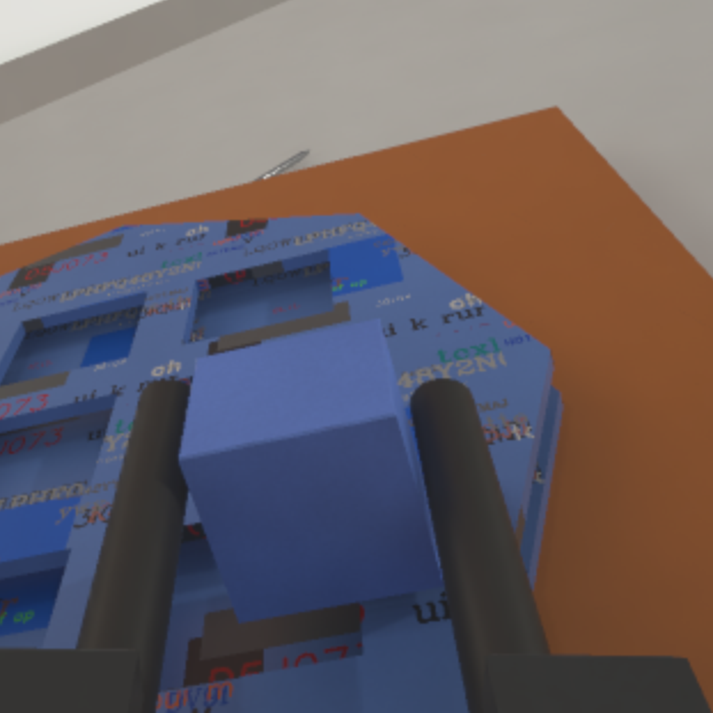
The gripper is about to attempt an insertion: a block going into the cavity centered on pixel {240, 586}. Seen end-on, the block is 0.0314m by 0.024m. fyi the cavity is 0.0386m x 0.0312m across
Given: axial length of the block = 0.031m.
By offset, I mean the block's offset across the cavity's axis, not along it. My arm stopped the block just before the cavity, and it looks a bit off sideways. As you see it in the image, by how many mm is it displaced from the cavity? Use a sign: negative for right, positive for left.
-17.0 mm
